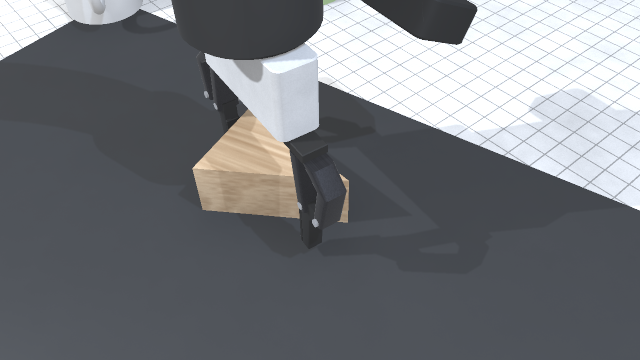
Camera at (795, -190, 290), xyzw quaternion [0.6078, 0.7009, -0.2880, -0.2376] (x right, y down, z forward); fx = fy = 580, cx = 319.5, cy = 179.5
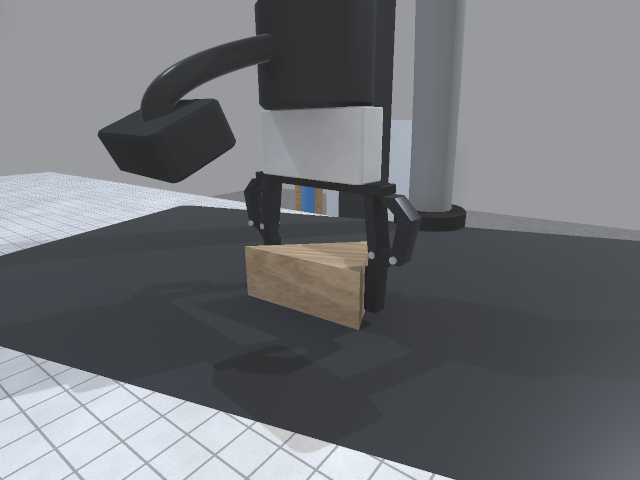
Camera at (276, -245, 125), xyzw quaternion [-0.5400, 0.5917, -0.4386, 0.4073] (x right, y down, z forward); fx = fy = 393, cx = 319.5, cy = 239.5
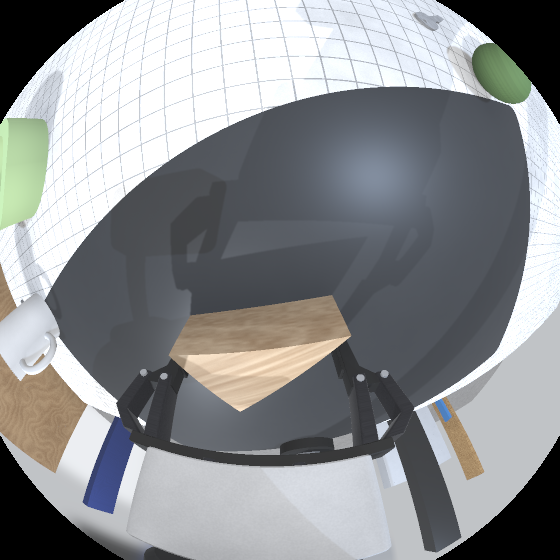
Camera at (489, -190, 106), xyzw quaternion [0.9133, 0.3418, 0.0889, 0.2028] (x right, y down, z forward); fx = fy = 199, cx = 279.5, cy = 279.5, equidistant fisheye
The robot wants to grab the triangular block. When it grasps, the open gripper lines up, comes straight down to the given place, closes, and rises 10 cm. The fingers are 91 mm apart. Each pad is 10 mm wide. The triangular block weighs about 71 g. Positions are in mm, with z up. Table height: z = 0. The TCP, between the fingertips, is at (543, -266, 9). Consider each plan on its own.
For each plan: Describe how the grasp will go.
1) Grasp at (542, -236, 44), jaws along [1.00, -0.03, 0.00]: The fingers miss it, and close on air.
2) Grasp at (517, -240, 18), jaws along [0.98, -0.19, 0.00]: It's held firmly, and lifts cleanly.
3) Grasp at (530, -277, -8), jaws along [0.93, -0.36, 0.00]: A finger hits the table on the way in.
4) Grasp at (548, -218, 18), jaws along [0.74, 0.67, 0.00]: It slips out as the fingers close.
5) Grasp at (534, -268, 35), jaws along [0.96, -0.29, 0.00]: It's held firmly, and lifts cleanly.
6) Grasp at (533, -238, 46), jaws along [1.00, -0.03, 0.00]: The fingers miss it, and close on air.
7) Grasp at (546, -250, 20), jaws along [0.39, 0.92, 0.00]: A finger hits the triangular block on the way in.
